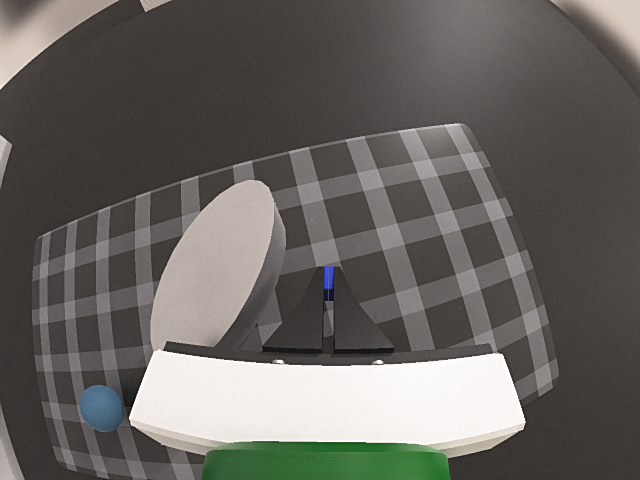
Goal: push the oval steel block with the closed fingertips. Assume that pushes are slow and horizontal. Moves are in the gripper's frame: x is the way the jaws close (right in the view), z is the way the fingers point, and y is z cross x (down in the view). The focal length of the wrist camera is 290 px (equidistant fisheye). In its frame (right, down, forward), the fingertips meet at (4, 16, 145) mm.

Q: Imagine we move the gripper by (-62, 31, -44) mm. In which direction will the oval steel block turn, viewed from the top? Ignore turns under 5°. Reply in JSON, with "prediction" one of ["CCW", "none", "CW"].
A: {"prediction": "none"}

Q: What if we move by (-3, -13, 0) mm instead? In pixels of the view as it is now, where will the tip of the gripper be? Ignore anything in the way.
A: (323, 251)

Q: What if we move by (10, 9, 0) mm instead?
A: (348, 284)

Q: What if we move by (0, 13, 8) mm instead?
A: (328, 279)

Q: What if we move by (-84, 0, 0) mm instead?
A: (178, 268)

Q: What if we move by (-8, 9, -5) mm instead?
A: (312, 290)

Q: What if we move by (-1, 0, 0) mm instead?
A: (327, 272)
